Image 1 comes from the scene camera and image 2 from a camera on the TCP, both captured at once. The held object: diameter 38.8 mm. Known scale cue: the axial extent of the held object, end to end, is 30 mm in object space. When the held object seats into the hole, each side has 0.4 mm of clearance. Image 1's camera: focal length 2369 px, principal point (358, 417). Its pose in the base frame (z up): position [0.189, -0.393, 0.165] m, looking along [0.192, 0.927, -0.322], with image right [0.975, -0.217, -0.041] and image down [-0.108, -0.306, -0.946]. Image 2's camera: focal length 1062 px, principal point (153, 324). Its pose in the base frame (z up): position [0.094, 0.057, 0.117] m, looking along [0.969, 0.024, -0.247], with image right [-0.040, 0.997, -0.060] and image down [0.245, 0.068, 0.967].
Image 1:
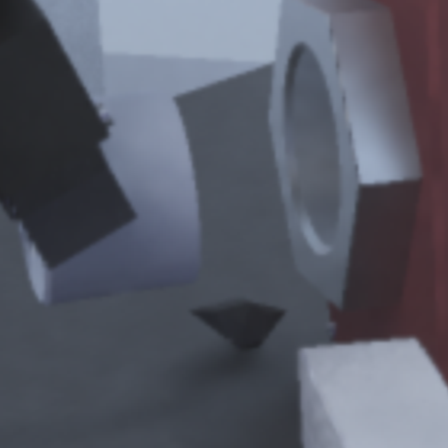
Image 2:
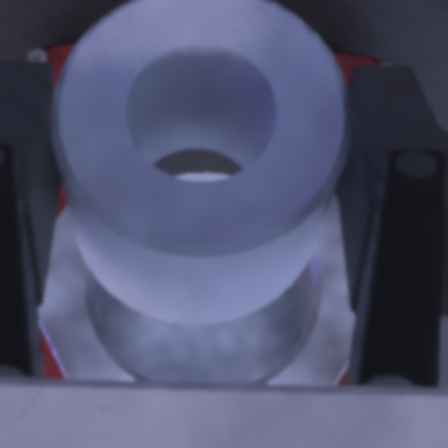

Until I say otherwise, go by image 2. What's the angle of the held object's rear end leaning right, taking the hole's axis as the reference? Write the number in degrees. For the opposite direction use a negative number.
1

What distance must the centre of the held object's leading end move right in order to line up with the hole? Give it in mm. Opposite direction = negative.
1.5

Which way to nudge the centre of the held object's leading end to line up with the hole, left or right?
Right

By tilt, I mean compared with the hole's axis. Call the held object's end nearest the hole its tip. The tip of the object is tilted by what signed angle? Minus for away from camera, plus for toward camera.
+2°

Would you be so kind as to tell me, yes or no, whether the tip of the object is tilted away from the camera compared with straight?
No

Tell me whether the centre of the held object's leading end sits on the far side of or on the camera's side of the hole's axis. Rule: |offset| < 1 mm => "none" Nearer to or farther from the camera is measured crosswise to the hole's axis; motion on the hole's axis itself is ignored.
Far side

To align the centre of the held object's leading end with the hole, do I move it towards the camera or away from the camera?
Towards

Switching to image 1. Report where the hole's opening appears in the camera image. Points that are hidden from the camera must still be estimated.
(310, 149)

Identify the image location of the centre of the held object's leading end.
(177, 186)

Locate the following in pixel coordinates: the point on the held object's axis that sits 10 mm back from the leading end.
(128, 193)

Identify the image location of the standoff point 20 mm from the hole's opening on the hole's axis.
(214, 159)

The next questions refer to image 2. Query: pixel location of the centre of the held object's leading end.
(195, 205)

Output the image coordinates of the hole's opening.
(202, 283)

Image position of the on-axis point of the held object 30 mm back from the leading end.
(201, 112)

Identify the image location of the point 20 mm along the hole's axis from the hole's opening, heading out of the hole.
(204, 248)

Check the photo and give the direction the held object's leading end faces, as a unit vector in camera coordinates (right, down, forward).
[0.02, 0.29, 0.96]

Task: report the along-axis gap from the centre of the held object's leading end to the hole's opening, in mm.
28.3 mm

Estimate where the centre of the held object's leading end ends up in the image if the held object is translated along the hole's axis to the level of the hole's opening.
(195, 261)

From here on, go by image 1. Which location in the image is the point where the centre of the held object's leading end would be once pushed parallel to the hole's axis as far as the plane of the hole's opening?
(313, 171)
